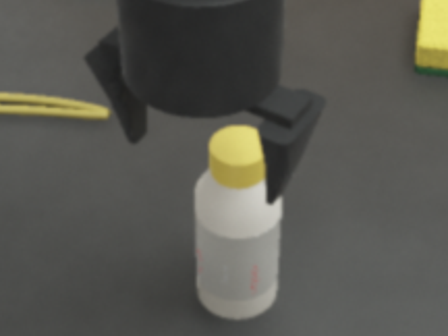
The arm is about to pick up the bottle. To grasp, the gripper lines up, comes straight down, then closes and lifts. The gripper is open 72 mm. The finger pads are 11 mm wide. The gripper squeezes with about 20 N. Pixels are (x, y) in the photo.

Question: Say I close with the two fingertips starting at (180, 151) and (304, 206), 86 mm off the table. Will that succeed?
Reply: Yes
